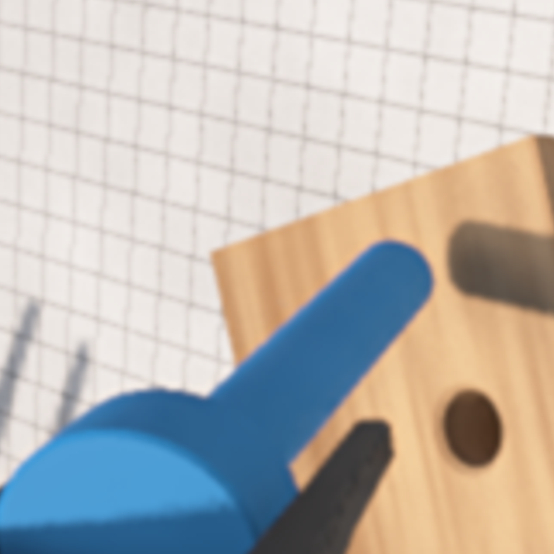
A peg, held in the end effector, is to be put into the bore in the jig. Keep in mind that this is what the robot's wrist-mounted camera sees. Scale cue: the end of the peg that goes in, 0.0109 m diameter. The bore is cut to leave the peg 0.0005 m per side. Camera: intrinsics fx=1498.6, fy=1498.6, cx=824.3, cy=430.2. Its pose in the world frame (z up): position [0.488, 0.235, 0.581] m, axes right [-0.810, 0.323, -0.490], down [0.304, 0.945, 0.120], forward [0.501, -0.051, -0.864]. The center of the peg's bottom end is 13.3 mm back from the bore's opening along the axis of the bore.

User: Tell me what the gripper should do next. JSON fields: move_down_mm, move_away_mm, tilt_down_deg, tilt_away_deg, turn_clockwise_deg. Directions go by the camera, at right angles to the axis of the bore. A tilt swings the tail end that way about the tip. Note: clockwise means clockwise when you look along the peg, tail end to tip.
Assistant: {"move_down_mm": 22.3, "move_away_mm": 2.7, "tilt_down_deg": -17, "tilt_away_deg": 28, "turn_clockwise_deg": 0}
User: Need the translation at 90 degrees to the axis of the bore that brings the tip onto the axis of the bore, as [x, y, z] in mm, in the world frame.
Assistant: [8.3, 20.9, 0.0]
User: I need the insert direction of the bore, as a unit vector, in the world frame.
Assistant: [0.00, 0.00, -1.00]
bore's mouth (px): (468, 429)
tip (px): (394, 278)
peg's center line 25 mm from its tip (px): (340, 335)
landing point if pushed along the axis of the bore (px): (462, 275)
